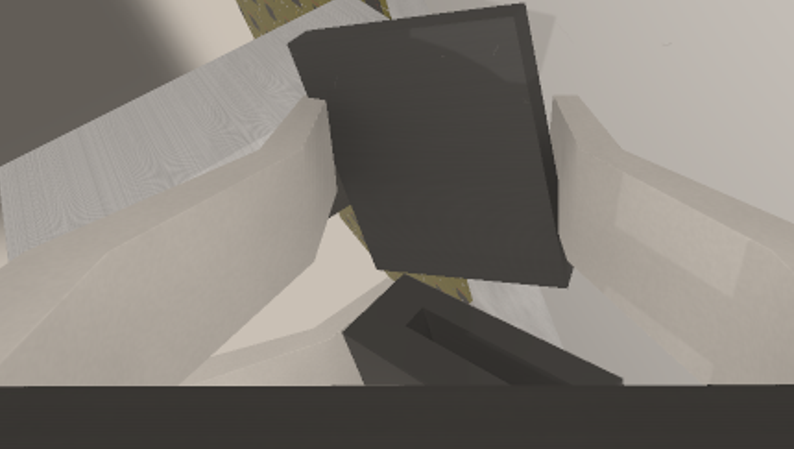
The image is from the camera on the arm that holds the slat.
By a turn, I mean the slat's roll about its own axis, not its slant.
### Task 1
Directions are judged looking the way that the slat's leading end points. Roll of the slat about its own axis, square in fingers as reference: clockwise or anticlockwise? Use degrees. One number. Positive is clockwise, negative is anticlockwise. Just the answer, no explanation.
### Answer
23
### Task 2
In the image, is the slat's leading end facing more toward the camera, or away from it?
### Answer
Away
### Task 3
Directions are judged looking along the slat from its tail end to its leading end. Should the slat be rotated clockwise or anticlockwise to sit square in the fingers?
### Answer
Anticlockwise
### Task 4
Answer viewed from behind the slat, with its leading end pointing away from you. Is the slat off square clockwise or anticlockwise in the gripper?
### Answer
Clockwise
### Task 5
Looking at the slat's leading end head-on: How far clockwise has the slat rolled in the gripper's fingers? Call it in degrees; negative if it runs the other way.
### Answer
-23
